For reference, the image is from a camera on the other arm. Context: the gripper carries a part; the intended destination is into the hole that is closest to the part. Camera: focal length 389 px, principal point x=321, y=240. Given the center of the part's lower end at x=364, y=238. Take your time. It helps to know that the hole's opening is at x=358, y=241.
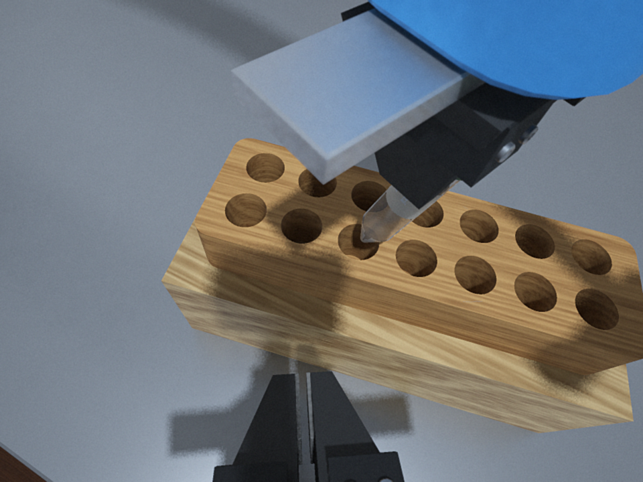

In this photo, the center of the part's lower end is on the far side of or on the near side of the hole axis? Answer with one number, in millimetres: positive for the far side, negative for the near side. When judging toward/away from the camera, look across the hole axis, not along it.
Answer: 1.9
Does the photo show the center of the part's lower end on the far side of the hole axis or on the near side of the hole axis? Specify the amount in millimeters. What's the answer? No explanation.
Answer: Far side, 1.9 mm
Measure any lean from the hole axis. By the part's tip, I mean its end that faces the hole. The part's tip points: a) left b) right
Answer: a
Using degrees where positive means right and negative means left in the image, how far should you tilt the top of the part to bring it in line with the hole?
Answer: -16°
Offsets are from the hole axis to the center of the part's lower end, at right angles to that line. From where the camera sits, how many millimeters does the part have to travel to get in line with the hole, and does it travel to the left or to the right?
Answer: 1.9 mm, to the left
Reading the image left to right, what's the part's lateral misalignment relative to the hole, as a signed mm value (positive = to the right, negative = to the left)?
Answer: +1.9 mm
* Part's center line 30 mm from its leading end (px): x=400, y=204
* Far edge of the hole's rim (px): x=364, y=225
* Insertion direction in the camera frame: [-0.09, 0.50, 0.86]
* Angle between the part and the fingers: 16°
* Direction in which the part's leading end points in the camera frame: [-0.35, 0.41, 0.84]
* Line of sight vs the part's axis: 37°
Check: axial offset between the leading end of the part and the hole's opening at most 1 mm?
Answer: Yes
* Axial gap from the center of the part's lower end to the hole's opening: 0.6 mm
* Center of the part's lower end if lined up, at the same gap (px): x=358, y=240
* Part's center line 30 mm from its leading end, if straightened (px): x=379, y=197
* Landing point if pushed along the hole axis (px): x=363, y=239
